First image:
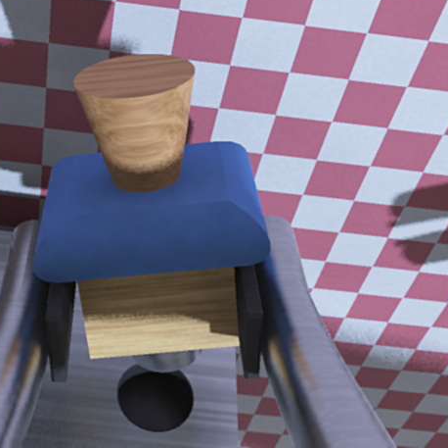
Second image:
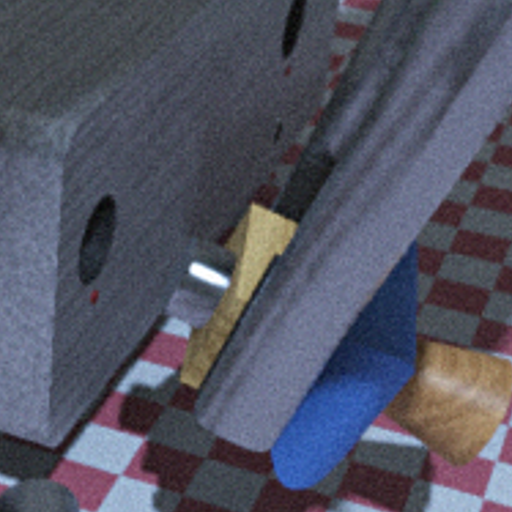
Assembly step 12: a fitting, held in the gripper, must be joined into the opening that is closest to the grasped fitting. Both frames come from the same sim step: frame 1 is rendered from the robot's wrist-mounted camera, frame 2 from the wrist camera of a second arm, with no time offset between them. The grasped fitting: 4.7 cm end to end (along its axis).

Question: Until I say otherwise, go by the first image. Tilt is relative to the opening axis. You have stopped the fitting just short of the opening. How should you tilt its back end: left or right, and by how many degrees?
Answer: Right, 20°
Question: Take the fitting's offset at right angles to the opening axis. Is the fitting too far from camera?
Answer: Yes
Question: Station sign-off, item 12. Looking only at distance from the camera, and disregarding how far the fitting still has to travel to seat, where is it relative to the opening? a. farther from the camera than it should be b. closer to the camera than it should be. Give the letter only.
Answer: a
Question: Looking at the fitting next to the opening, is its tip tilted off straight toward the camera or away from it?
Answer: Its tip is tilted off toward the camera.
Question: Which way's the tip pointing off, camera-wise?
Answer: Toward the camera.
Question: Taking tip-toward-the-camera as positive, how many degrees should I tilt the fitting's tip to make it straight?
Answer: -18 degrees
